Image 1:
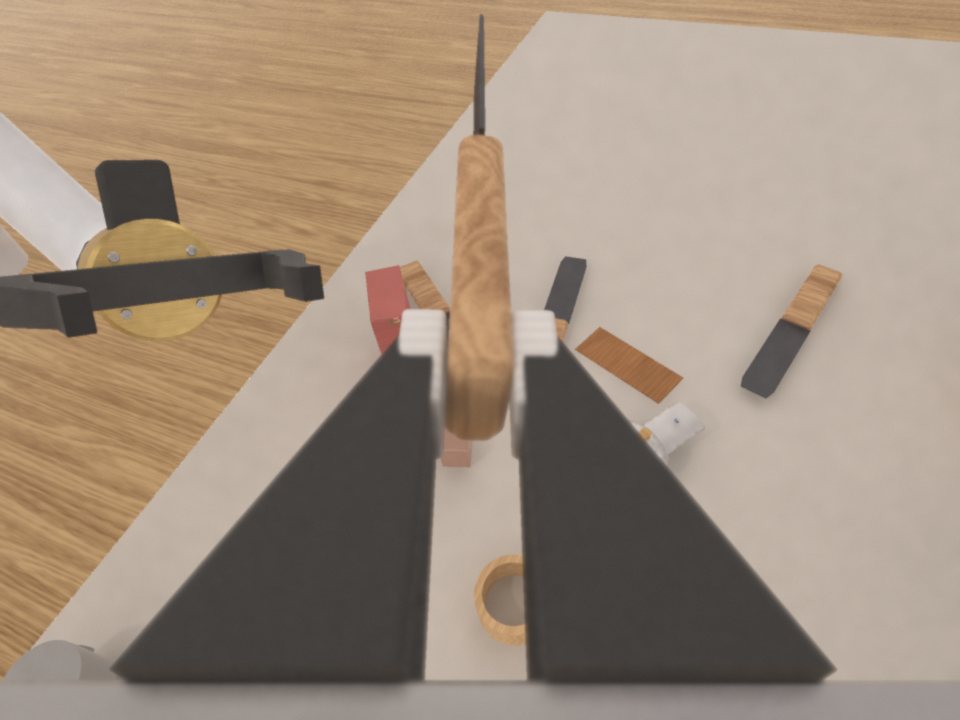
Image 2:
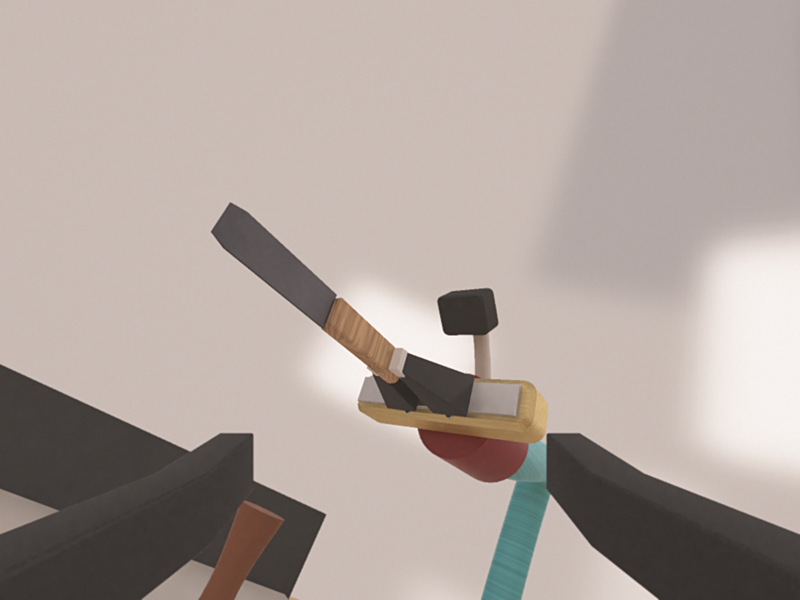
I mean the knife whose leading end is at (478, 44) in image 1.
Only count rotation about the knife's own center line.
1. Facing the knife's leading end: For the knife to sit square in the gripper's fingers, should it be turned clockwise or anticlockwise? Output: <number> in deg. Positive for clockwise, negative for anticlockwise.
4.4

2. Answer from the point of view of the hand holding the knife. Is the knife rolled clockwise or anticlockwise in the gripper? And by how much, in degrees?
4.4° clockwise

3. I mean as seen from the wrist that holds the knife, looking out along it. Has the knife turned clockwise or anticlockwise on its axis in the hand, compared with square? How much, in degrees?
4.4° clockwise
